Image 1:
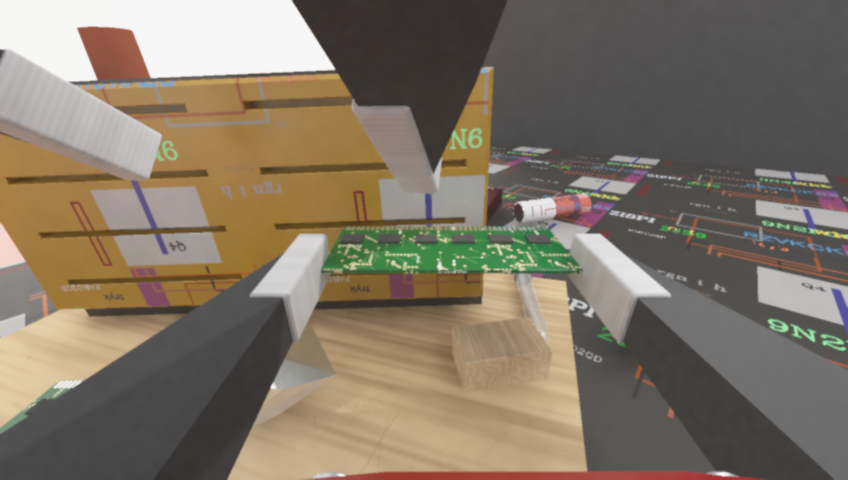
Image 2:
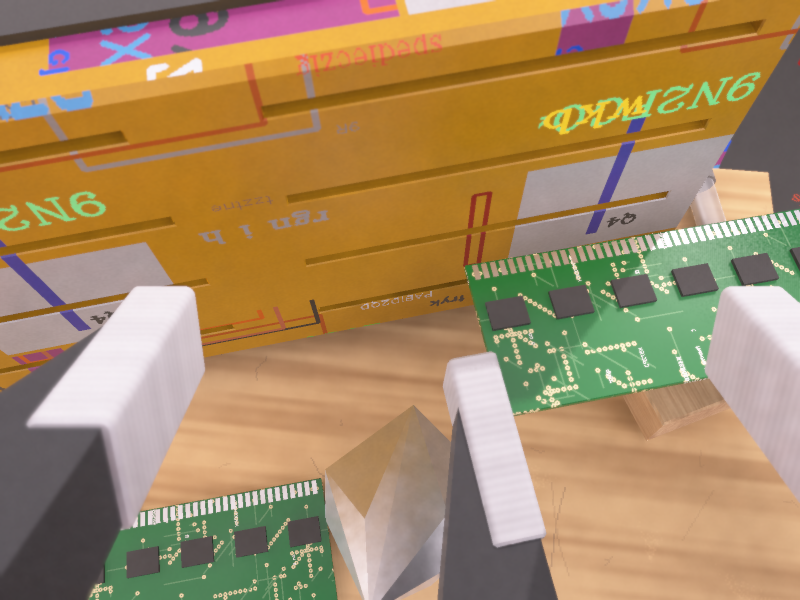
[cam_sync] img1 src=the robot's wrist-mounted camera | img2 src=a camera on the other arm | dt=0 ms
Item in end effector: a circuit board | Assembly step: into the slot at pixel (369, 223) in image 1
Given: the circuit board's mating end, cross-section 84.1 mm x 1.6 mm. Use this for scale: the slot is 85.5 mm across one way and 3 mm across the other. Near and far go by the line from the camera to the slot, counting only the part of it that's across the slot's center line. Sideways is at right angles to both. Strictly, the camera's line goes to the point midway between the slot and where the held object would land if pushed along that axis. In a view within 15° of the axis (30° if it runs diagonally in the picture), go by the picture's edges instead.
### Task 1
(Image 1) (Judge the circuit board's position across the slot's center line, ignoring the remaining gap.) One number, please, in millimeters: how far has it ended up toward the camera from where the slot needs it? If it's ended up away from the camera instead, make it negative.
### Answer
+6.9 mm

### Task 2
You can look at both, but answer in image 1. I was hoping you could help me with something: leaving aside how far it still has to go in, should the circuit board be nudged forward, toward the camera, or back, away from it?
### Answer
back

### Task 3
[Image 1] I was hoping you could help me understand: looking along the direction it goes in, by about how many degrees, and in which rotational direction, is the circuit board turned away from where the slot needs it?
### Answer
2° clockwise

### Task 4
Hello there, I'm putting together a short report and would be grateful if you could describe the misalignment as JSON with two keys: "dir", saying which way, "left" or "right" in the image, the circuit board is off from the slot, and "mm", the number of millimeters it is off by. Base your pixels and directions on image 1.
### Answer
{"dir": "right", "mm": 32.7}

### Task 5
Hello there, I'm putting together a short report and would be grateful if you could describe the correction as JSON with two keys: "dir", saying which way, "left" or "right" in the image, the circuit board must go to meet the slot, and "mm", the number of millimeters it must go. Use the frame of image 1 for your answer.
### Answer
{"dir": "left", "mm": 32.7}
